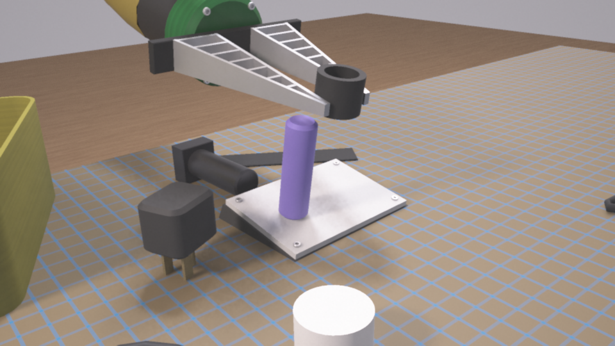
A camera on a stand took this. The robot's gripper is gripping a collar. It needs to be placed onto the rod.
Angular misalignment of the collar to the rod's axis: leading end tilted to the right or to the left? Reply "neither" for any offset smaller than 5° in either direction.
neither

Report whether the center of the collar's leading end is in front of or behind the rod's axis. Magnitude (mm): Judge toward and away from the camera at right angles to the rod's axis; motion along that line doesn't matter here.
Behind, 9.1 mm

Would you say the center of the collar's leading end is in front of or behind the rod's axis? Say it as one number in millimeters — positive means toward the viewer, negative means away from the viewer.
-9.1
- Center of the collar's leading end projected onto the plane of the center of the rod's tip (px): (335, 117)
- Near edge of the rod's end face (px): (301, 125)
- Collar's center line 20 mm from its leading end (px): (341, 75)
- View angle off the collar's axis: 67°
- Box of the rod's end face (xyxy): [289, 115, 314, 125]
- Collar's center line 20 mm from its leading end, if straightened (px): (340, 75)
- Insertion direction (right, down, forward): [-0.09, 0.86, 0.50]
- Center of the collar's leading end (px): (336, 110)

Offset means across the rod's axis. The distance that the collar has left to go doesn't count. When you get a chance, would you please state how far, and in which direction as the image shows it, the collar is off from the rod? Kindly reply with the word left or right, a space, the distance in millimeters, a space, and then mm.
right 17.7 mm

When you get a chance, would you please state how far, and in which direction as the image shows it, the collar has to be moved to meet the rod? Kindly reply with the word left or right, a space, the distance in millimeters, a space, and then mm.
left 17.7 mm

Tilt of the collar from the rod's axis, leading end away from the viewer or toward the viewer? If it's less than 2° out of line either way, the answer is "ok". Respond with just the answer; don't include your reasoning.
ok
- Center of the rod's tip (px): (302, 120)
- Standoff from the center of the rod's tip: 4.1 mm
